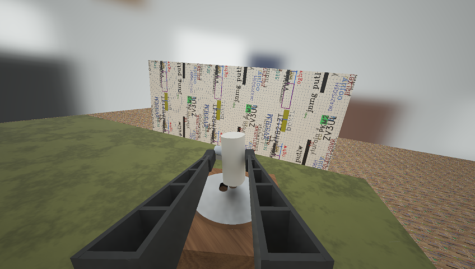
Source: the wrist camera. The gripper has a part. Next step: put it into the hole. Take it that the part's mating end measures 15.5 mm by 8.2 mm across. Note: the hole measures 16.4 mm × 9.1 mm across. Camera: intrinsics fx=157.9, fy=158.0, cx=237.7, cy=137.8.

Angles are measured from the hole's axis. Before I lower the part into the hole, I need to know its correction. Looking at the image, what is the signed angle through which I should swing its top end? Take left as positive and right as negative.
-7°

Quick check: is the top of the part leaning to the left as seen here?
Yes.

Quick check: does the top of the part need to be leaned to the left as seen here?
No.

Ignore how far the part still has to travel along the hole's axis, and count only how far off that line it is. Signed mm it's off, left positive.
-11.1 mm

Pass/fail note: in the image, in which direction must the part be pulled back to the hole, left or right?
Left

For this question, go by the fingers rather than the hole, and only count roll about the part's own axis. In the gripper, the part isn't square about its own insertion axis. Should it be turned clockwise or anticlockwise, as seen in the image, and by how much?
anticlockwise, 20°

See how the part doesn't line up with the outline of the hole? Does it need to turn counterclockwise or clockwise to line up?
counterclockwise

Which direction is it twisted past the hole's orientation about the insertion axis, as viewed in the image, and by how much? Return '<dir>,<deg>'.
clockwise,20

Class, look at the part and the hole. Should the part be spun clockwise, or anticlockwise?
anticlockwise
